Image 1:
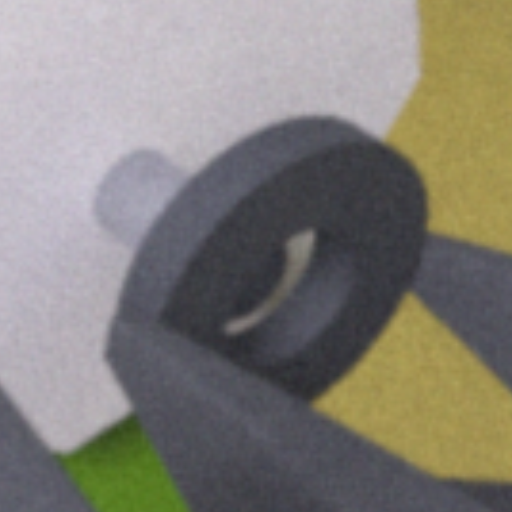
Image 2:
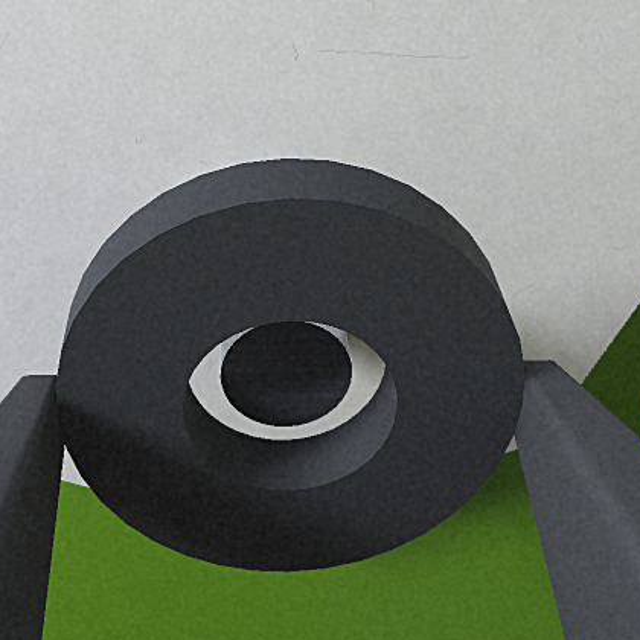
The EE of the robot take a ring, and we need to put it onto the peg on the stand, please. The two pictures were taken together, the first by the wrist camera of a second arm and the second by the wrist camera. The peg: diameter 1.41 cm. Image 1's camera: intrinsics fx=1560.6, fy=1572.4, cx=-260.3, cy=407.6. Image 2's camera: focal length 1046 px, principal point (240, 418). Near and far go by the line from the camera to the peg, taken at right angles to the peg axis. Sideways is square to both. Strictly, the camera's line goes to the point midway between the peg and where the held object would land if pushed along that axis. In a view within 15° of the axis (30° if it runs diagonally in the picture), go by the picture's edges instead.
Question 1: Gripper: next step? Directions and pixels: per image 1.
It's lined up and straight, so guide it straight on.
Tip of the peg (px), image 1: (247, 279)
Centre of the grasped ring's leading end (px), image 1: (251, 268)
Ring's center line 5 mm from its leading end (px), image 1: (275, 286)
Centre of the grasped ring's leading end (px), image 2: (285, 362)
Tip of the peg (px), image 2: (286, 375)
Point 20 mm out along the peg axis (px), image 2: (296, 503)
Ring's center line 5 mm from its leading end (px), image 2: (288, 390)
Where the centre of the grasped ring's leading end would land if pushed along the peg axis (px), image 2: (285, 361)
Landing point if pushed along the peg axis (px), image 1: (250, 268)
